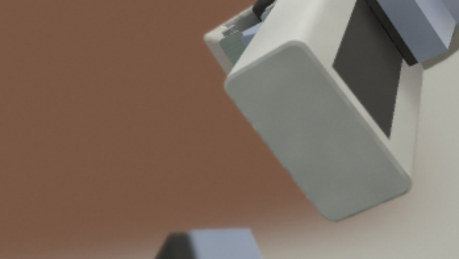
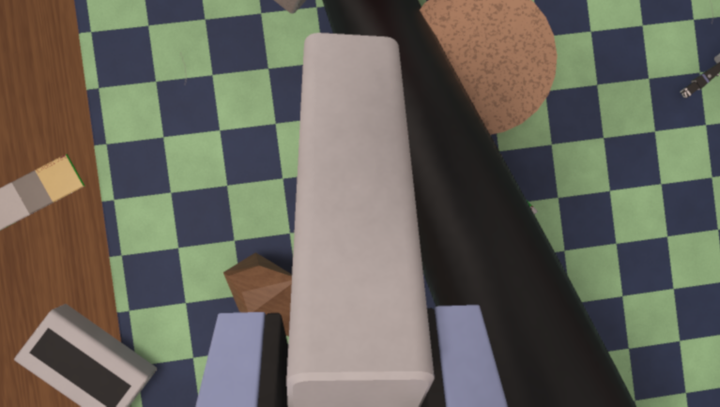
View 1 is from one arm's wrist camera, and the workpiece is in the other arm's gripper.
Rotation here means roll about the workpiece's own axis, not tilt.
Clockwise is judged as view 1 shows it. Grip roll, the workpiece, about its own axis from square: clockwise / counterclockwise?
Counterclockwise
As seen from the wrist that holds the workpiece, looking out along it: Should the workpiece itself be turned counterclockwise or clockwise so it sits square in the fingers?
Counterclockwise
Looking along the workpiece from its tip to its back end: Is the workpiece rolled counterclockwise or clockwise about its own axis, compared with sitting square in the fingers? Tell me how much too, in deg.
Counterclockwise, 4°
